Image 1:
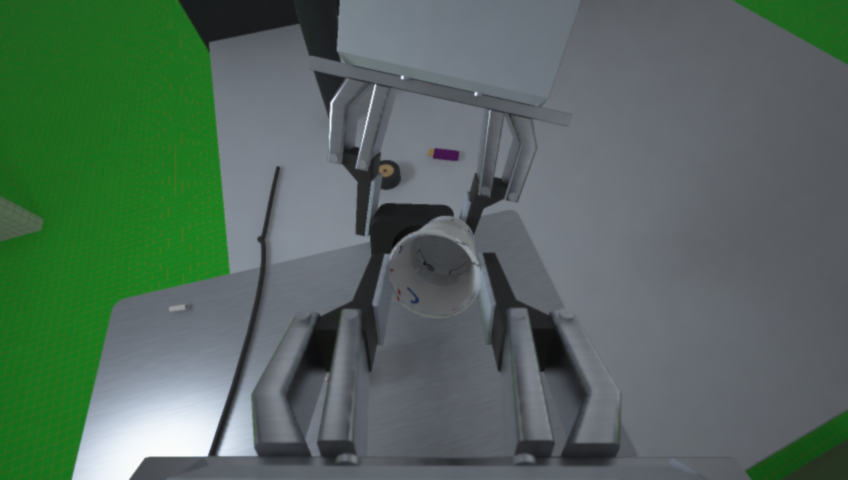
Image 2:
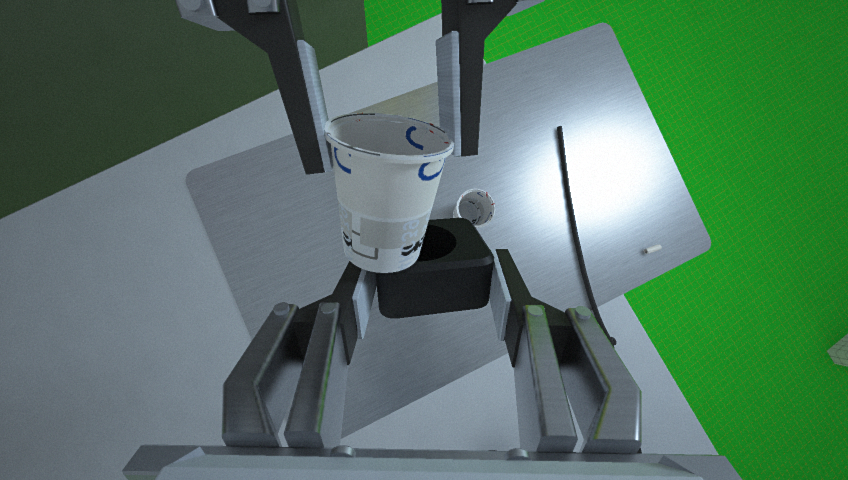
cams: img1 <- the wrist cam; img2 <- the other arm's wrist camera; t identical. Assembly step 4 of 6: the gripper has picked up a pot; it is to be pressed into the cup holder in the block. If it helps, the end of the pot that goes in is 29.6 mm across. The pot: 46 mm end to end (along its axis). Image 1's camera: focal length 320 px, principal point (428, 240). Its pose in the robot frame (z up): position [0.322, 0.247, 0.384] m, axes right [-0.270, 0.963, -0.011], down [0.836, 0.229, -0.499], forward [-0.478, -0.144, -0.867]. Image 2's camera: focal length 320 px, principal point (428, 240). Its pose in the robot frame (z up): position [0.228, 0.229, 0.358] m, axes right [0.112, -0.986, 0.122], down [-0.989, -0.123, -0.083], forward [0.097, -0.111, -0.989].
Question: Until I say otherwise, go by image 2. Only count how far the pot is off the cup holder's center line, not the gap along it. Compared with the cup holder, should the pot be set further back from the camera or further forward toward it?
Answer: Further back
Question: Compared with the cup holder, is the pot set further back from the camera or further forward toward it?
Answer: Further forward
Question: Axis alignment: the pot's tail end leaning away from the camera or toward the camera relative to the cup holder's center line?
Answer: Toward
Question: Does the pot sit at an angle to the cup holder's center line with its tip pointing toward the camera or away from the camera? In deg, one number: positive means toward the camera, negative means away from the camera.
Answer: -6.3
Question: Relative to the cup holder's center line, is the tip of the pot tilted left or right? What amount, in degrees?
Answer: 7.5° left
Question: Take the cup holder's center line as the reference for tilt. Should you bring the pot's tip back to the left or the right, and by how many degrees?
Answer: The right, 7.5°
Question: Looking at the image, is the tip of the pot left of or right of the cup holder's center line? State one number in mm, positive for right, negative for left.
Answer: -15
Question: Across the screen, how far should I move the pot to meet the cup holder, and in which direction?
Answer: 15 mm to the right
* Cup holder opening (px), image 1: (419, 250)
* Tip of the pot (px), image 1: (447, 241)
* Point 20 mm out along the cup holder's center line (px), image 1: (415, 268)
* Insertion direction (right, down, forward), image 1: [0.07, -0.43, 0.90]
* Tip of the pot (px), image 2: (382, 247)
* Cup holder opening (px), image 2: (419, 240)
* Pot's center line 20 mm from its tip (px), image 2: (385, 203)
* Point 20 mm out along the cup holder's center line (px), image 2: (418, 197)
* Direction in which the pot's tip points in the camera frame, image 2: [-0.14, 0.81, 0.58]
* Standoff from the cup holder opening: 3 mm
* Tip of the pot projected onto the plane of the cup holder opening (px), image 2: (382, 253)
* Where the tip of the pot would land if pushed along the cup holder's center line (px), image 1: (447, 239)
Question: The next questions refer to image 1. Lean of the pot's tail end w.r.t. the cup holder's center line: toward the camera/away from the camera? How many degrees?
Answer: 6.1° toward
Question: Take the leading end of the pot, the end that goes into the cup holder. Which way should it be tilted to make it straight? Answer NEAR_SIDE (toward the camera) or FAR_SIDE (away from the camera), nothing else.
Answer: NEAR_SIDE
